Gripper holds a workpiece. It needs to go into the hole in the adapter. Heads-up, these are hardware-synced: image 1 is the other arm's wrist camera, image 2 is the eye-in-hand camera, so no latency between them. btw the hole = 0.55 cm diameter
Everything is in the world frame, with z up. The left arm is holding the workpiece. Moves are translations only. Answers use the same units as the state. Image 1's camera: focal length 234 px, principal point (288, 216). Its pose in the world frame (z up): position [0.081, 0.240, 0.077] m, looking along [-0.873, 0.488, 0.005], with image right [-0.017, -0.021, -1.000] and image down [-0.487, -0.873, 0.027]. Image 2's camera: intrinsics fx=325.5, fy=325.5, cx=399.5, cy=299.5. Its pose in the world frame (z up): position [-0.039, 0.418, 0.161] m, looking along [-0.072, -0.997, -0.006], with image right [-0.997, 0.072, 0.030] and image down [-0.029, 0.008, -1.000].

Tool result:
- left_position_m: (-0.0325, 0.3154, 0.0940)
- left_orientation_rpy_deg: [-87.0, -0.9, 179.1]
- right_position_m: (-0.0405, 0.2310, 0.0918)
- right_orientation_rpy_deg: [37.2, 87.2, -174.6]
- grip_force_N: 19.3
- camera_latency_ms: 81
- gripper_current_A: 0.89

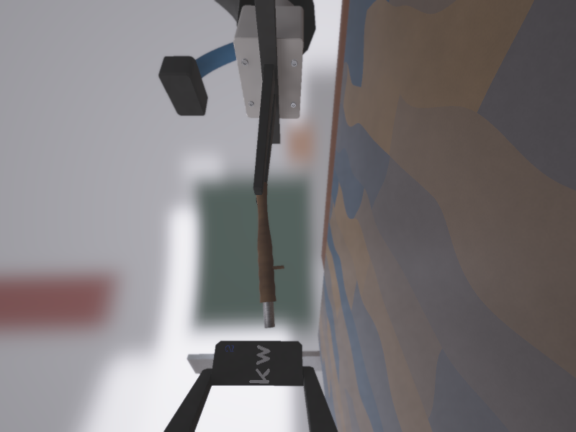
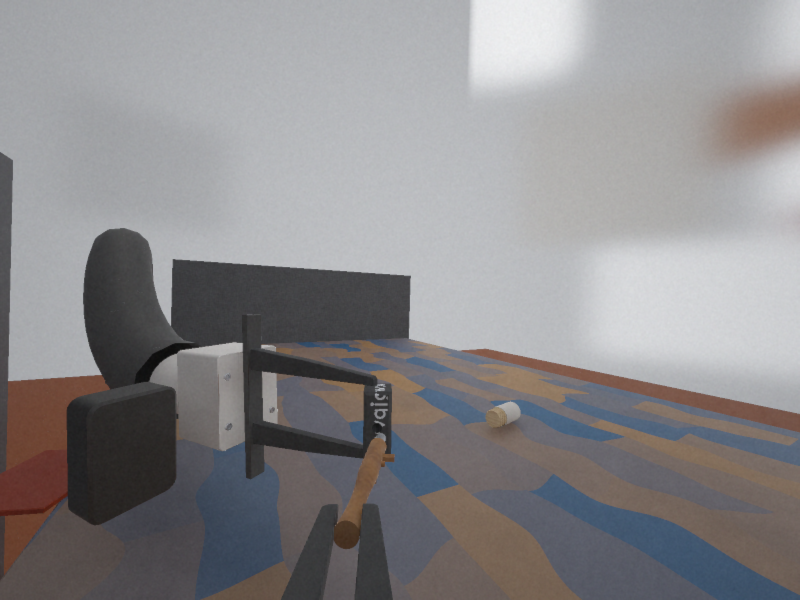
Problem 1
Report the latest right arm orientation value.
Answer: [37.2, 87.2, -174.6]
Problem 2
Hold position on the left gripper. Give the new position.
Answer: (-0.0325, 0.3154, 0.0940)
